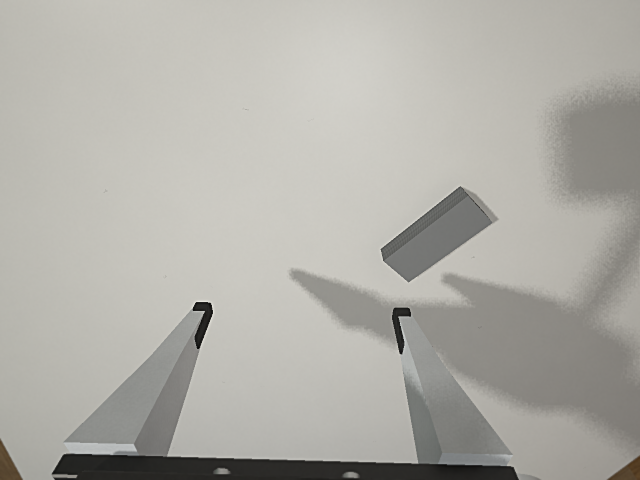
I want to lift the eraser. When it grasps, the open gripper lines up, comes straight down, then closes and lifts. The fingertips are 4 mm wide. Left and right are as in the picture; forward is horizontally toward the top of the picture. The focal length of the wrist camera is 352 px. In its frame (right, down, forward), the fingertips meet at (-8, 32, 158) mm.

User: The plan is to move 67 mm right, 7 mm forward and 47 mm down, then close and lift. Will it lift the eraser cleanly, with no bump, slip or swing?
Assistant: Yes

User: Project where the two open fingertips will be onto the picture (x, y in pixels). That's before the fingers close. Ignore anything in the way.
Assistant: (355, 238) and (503, 242)

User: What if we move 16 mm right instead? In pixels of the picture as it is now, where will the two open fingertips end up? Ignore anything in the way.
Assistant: (247, 307) and (427, 312)

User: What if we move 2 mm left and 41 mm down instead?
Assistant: (228, 254) and (376, 258)
